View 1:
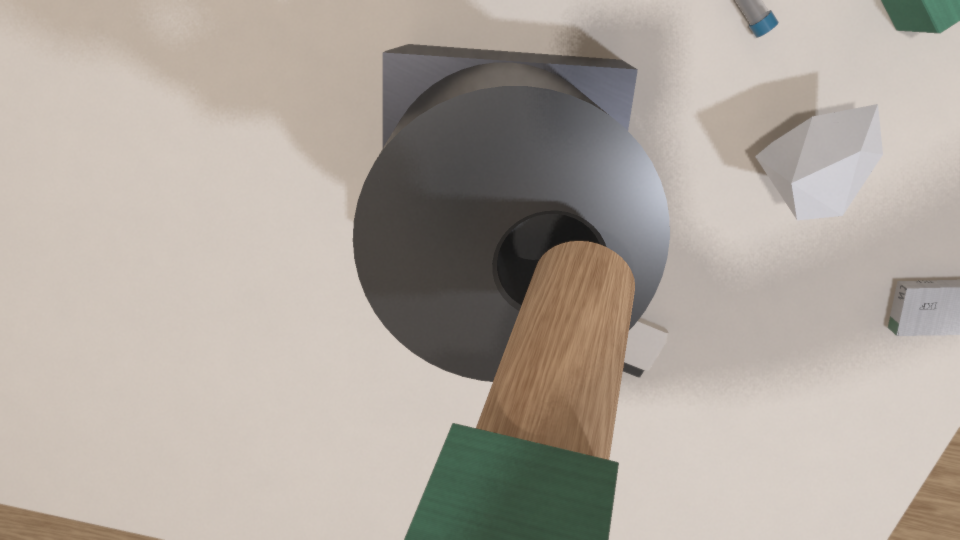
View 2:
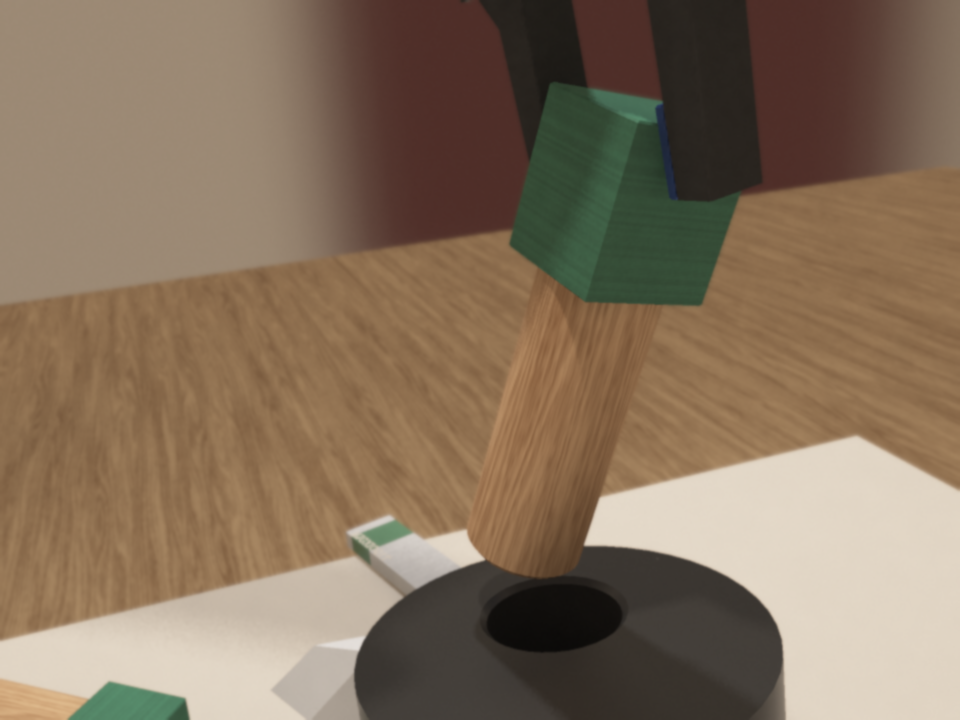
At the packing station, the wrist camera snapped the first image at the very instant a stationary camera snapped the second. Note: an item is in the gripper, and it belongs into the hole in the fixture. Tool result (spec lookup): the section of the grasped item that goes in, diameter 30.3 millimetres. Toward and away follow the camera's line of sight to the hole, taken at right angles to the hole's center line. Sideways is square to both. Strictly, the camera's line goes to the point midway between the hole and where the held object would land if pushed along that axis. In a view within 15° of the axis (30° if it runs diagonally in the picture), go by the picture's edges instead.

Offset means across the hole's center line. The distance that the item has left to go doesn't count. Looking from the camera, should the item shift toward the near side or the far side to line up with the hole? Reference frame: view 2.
Near side
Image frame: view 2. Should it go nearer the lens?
Yes
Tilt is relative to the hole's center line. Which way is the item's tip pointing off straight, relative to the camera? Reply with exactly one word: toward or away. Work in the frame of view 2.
away
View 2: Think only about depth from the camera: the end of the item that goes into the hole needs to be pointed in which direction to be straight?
Toward the camera
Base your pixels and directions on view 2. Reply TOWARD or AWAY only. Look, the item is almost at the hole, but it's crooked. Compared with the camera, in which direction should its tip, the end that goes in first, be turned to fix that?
TOWARD
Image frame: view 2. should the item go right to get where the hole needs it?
yes
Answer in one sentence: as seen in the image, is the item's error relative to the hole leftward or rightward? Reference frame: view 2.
Its error is leftward.
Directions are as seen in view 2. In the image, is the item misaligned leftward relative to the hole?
Yes
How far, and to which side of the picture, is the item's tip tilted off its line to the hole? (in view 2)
19.8° to the left
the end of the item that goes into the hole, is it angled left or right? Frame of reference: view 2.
left
